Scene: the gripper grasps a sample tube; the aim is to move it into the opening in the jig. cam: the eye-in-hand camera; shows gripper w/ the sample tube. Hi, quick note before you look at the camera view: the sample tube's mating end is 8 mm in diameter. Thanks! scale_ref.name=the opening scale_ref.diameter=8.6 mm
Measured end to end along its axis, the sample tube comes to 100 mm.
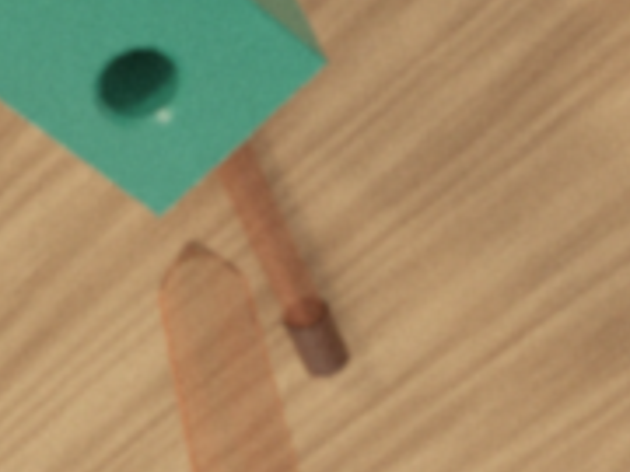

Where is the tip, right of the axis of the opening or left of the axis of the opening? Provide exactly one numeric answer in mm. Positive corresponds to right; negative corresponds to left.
0
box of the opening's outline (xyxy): [100, 52, 180, 122]
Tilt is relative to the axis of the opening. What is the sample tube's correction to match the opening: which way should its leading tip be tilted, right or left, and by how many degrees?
Left, 2.5 degrees
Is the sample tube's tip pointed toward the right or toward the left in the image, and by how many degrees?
Toward the right, 2.5°
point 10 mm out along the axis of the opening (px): [156, 137]
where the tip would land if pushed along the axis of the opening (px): [142, 89]
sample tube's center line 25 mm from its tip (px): [234, 425]
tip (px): [192, 248]
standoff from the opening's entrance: 29 mm
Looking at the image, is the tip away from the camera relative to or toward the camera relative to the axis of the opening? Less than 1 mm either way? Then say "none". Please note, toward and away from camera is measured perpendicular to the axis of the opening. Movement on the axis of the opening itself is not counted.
none
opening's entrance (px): [140, 87]
